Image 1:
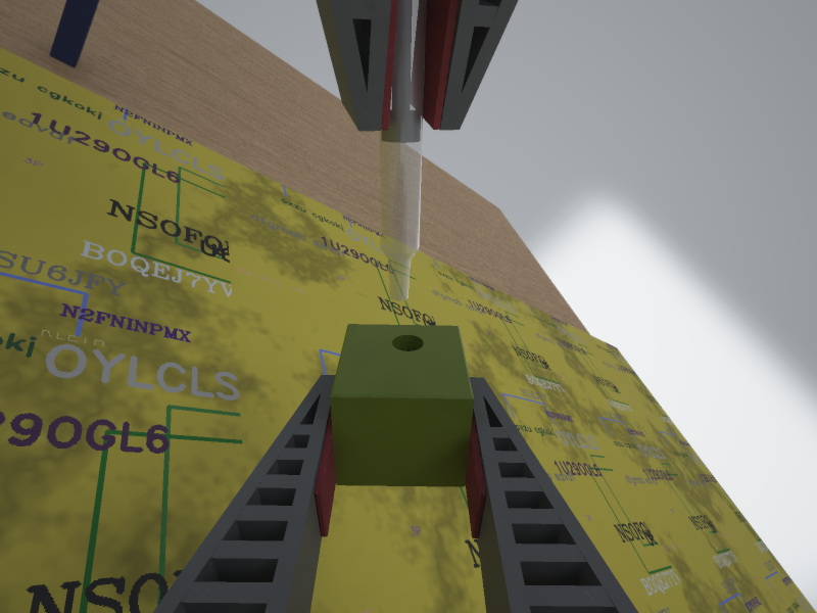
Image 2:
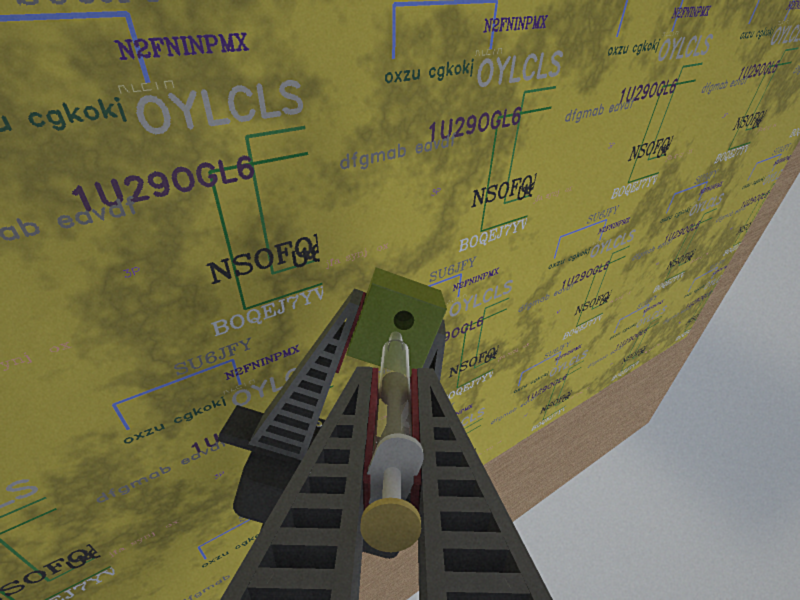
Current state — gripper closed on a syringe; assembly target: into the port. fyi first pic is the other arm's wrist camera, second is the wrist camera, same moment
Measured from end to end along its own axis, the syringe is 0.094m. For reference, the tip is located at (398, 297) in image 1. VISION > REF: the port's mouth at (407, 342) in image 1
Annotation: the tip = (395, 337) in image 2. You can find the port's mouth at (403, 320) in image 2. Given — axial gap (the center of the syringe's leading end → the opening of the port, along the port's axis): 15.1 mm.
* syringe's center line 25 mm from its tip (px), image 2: (395, 365)
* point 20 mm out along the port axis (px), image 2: (404, 338)
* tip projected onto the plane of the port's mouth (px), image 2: (396, 323)

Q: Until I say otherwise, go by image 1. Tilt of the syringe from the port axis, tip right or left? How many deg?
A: 0 degrees
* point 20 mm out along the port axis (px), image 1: (409, 276)
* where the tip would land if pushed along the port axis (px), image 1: (398, 347)

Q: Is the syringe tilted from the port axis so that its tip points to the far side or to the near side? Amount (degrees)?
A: 0 degrees

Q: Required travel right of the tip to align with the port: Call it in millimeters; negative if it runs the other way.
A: 2.6
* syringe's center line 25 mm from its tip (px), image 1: (400, 200)
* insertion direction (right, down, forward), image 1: [-0.02, 0.89, 0.45]

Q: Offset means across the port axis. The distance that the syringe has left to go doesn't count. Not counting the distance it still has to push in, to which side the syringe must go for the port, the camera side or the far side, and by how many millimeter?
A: To the far side, 2.4 mm.

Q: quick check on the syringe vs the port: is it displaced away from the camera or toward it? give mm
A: toward the camera, 2.4 mm

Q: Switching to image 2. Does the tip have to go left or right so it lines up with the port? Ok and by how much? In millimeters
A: 3.3 mm right

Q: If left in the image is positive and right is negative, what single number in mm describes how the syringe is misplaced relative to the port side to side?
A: +3.3 mm
